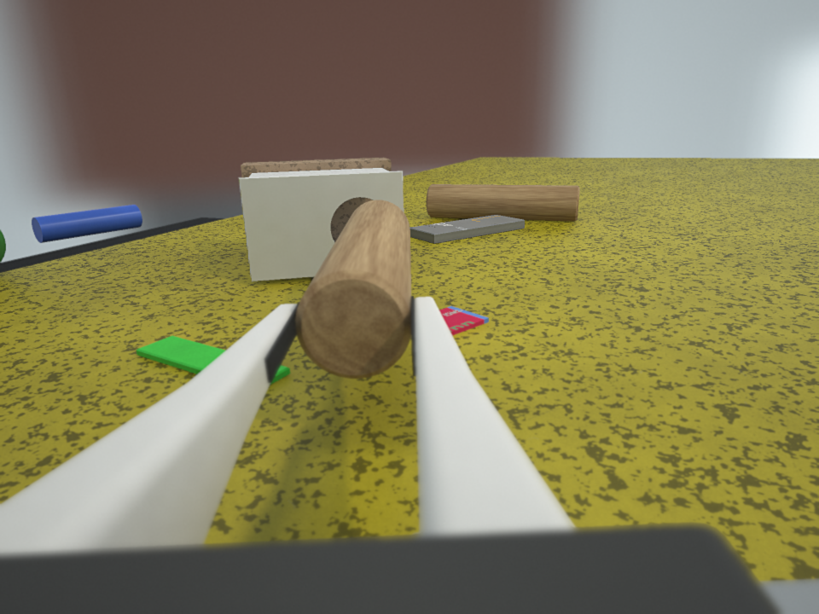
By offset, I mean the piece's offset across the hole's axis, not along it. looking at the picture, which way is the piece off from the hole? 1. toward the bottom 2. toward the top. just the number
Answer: 2
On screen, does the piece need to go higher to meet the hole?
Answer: No
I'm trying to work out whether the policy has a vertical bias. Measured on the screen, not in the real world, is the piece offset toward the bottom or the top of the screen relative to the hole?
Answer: Top
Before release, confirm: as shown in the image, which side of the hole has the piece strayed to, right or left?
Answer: Right
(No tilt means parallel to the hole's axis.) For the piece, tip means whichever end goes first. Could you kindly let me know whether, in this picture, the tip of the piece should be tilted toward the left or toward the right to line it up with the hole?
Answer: The tip should be tilted toward the left.
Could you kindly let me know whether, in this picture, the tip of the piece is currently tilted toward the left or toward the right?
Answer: The tip is tilted toward the right.
